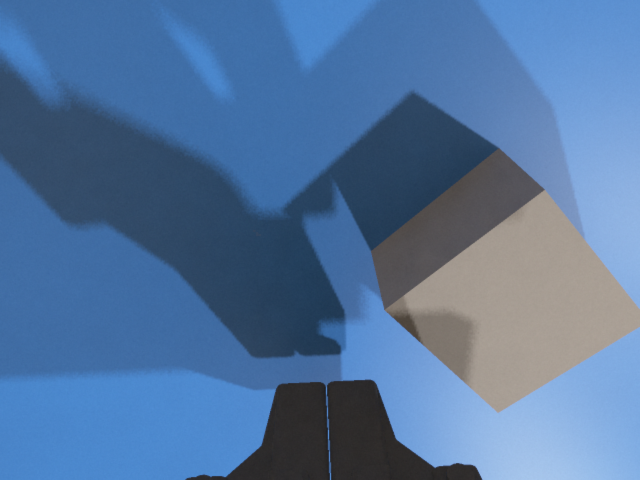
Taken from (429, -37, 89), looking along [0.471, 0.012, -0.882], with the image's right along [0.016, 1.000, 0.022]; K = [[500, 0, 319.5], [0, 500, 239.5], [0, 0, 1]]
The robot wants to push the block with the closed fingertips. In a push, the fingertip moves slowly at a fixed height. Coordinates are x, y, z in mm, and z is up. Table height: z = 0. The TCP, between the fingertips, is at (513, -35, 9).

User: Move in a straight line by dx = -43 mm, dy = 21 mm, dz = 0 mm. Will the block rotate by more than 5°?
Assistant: Yes

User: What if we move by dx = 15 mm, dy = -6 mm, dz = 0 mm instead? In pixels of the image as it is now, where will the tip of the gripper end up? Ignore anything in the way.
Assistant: (303, 450)
